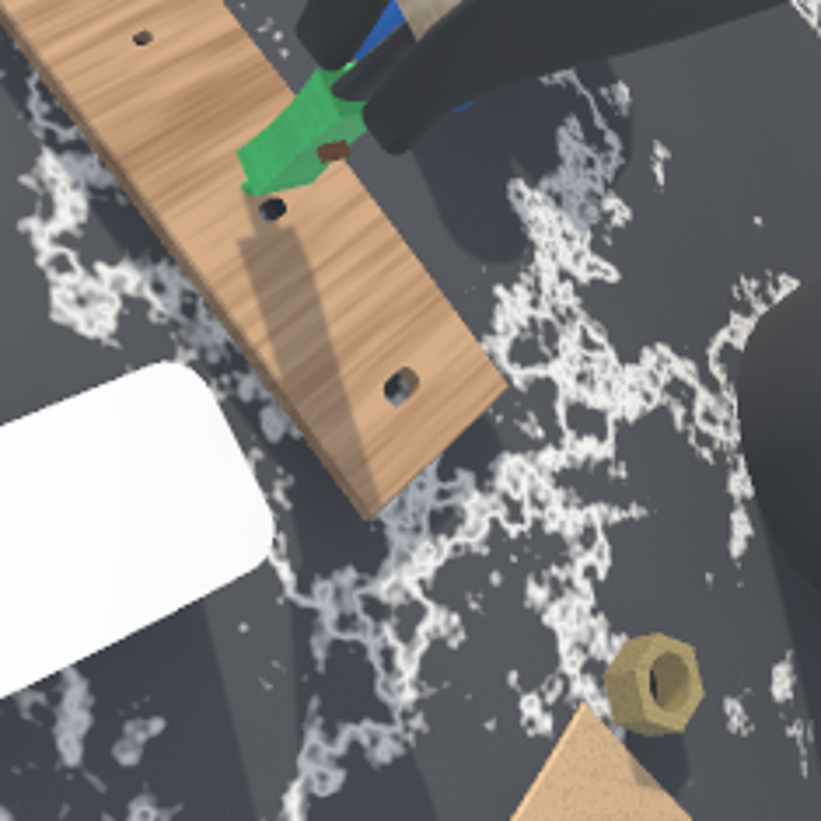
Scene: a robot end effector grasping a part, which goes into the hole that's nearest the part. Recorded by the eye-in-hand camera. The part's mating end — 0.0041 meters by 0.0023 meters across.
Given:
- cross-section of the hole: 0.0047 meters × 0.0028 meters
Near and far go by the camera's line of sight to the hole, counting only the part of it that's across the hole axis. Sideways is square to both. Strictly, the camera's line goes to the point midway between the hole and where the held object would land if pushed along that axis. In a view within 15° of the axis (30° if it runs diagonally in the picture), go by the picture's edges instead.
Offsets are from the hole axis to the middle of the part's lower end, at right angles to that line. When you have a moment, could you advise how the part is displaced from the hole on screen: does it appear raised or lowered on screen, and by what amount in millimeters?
Raised, 4 mm

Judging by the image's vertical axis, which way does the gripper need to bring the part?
Down

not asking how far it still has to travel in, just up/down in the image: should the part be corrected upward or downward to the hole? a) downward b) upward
a
